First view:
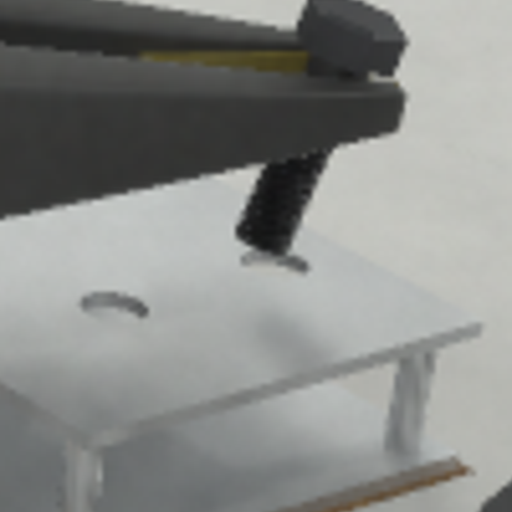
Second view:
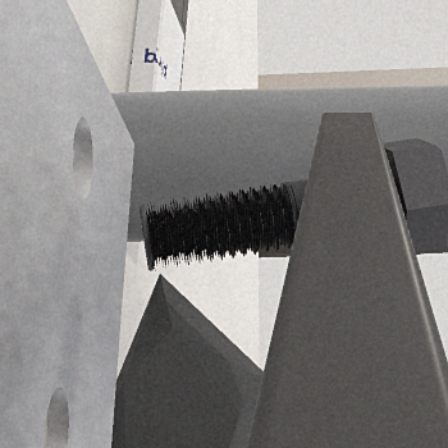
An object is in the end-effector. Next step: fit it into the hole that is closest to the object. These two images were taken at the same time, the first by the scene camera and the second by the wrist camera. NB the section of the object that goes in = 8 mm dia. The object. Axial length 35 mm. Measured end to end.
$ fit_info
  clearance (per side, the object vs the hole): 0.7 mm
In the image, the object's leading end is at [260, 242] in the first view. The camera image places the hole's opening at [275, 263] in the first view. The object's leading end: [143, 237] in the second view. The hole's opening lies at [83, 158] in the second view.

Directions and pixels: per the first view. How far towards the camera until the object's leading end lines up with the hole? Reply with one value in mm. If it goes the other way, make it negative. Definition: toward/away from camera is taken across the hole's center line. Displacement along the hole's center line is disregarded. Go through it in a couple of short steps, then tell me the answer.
The first view: tip at [260, 242], hole at [275, 263]
The second view: tip at [143, 237], hole at [83, 158]
Let g be the gap along the axis, d the offset away from the first view's camera, and s the offset to the right in the first view
s ≈ -2.3 mm
In the first view it looks 2.5 mm out along the axis: 0.91 g + 0.41 d = 2.5
In the second view it looks 8.9 mm across the axis (down is positive): -0.94 d - 0.35 s = 8.9
Solving: g = 6.6 mm, d = -8.6 mm
Final answer: -8.6

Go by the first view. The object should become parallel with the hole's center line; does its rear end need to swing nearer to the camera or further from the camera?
Nearer

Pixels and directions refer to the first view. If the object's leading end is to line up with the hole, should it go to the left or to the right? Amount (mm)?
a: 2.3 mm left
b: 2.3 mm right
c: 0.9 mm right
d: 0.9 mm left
b

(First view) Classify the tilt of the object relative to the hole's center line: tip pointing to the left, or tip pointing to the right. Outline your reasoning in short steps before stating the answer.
Tip at [260, 242]
30 mm back along its center line: [346, 45]
If it were straight, that would be at [293, 37]
The difference has a component of 54.1 px to the right
At about 7.72 px/mm, that's 54.1 / 7.72 = 7.0 mm
Its rear end leans asin(7.0 / 30) = 13° that way, so its tip points to the left
Final answer: Left
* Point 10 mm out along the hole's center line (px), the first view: [285, 197]
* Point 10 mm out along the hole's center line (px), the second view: [172, 159]
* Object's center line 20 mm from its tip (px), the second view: [316, 210]
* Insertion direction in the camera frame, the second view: [-1.00, 0.00, 0.00]
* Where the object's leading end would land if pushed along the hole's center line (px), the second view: [85, 237]
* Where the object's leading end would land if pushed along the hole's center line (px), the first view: [253, 286]
